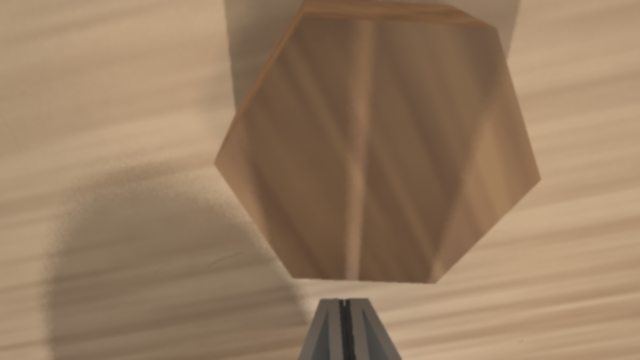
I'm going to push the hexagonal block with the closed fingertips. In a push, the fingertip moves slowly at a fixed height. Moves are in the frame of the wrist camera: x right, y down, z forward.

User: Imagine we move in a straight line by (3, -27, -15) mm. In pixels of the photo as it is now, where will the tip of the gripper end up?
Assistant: (361, 210)

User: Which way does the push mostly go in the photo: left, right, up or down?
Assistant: up

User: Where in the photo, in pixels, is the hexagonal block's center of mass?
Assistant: (371, 142)

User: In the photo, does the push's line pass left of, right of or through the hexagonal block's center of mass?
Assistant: Through it

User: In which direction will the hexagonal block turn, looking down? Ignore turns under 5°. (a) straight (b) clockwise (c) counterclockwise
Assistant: a
